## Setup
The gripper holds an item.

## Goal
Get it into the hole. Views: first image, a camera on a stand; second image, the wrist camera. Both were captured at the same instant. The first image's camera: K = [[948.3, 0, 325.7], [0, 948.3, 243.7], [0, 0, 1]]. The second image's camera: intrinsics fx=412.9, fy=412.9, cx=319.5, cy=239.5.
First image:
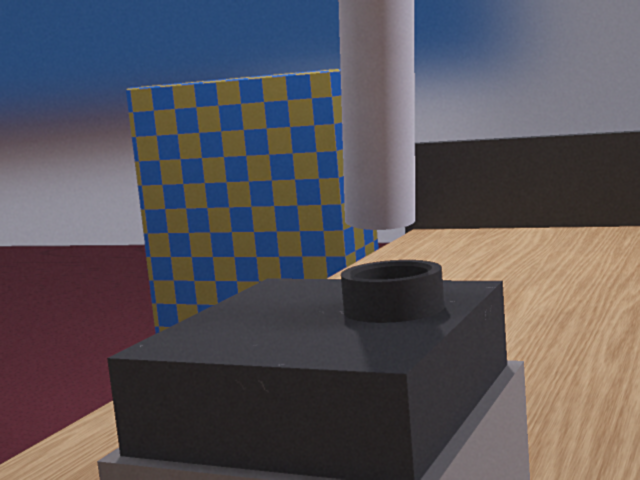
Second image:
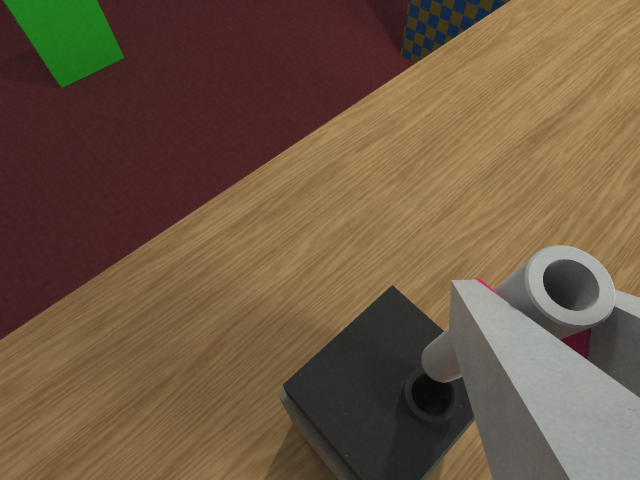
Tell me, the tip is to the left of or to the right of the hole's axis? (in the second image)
Right

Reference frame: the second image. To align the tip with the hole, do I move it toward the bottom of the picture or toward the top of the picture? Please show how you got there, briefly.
Tip at (441, 361), hole at (432, 393)
Gap along the axis ≈ 13.1 mm
Pushed straight in, it lands at (436, 367)
Its miss has a component of 25.5 px toward the top of the picture
Scale that way ≈ 1.85 px/mm
Offset = 25.5 / 1.85 = 13.8 mm
=> Down

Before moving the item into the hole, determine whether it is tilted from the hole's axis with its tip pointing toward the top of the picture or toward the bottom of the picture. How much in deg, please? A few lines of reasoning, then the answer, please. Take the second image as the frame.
Tip at (441, 361)
50 mm back along its center line: (469, 344)
If it were straight, that would be at (467, 329)
The difference has a component of 15.3 px toward the bottom of the picture
At about 2.27 px/mm, that's 15.3 / 2.27 = 6.7 mm
Its back end leans asin(6.7 / 50) = 8° that way, so its tip points toward the top of the picture
=> 8° up

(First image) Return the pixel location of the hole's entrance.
(390, 270)

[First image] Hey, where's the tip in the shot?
(379, 220)

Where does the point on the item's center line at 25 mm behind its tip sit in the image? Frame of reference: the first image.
(378, 140)

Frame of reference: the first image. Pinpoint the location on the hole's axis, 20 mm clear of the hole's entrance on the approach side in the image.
(385, 203)

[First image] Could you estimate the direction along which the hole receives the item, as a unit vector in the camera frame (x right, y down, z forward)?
[0.09, 0.98, 0.17]

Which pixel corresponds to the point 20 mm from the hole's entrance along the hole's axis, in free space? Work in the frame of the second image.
(440, 384)

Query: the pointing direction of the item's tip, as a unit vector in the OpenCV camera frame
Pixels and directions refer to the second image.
[0.03, 0.41, 0.91]

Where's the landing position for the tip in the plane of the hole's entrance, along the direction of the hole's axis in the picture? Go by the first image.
(383, 261)
